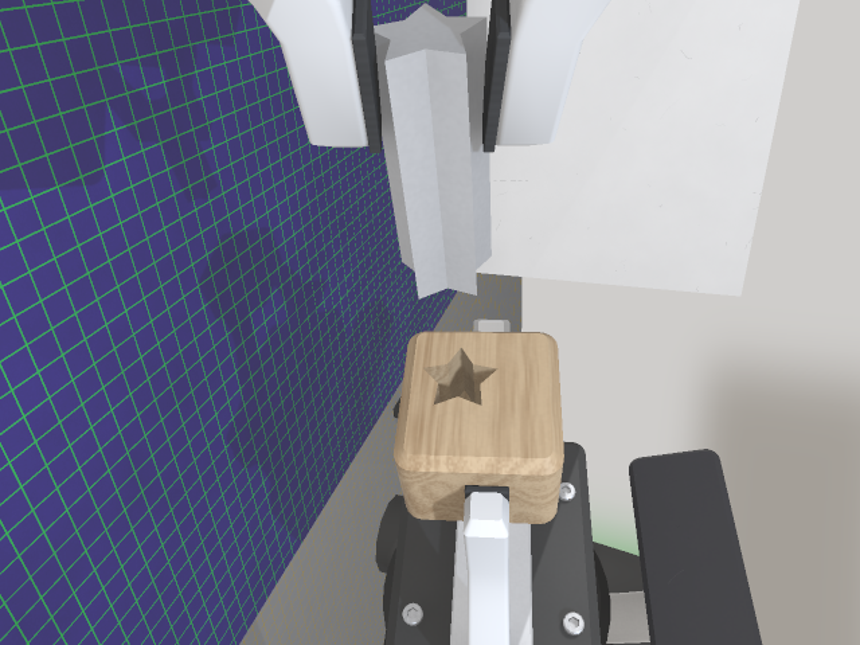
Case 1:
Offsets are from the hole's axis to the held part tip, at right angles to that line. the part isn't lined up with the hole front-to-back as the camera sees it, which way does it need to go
back, away from the camera

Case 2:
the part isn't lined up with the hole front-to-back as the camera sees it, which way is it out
forward, toward the camera

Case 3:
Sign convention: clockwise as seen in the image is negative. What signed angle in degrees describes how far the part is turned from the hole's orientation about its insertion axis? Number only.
5
